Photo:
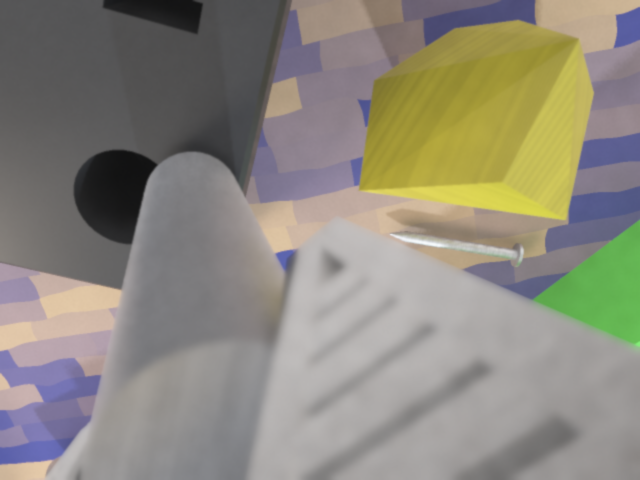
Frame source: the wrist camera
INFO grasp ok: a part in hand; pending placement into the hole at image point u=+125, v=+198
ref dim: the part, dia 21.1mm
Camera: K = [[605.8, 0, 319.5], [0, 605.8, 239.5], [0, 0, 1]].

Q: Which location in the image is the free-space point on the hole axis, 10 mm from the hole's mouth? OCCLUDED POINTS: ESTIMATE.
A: (112, 216)
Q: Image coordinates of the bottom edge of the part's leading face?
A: (197, 242)
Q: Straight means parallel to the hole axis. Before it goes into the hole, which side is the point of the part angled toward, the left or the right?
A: It's angled toward the left.
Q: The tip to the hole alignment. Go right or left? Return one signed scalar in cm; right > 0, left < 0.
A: -1.73
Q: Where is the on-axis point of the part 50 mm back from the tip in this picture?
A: (202, 266)
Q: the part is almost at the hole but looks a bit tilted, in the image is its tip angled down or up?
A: its tip is angled down.
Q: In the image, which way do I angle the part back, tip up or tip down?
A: Tip up
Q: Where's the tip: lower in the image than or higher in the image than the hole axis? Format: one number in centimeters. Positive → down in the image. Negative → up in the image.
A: -0.25
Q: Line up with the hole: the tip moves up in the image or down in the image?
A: down
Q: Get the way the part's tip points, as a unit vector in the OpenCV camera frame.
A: [-0.22, -0.27, 0.94]
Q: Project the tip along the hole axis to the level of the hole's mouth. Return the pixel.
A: (197, 189)
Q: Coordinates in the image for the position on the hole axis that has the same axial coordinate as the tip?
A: (118, 208)
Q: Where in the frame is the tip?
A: (192, 198)
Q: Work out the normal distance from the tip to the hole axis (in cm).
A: 1.75 cm
